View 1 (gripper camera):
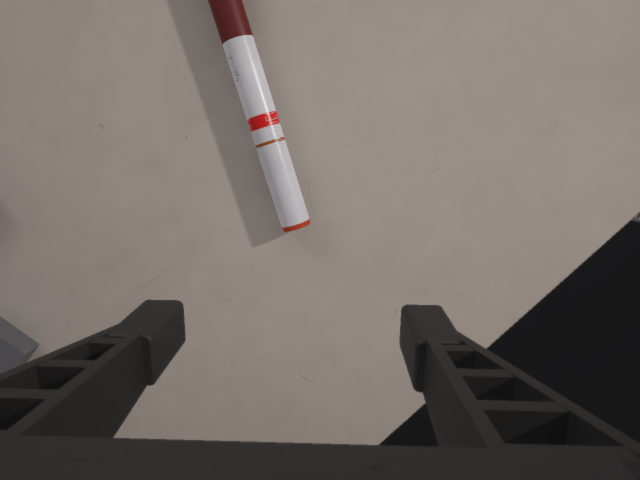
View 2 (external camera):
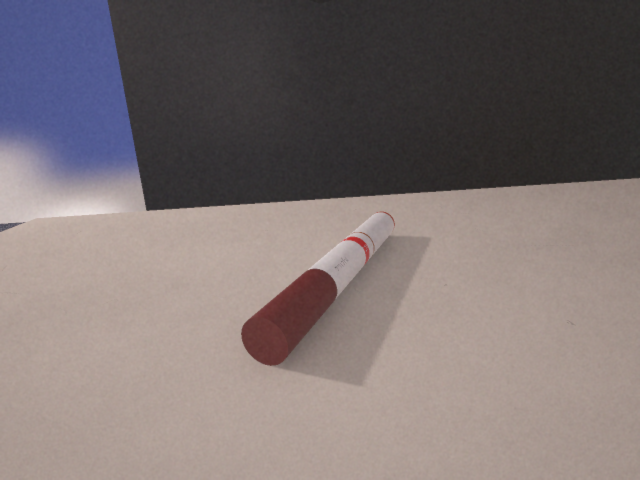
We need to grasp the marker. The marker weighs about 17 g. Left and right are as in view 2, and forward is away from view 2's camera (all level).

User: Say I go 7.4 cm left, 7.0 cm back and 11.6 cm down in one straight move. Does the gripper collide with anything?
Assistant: No
